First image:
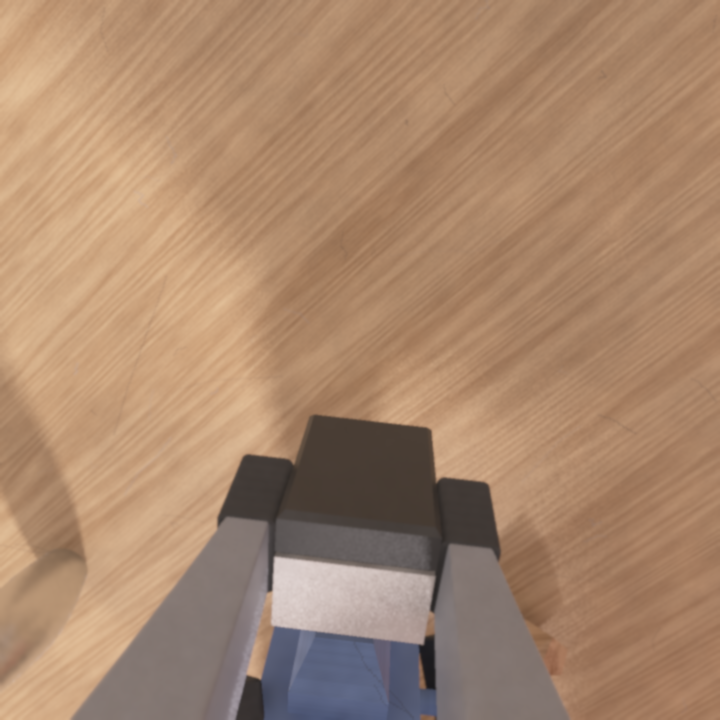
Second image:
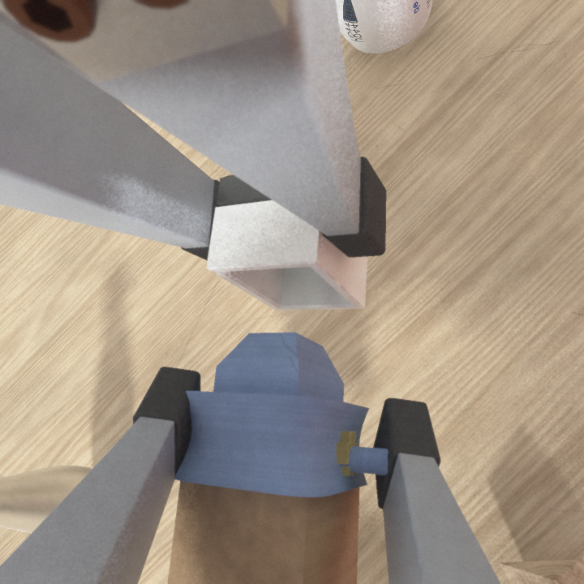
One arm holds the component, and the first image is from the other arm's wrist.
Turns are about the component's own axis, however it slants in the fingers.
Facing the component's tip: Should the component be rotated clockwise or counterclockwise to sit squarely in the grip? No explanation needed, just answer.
Counterclockwise
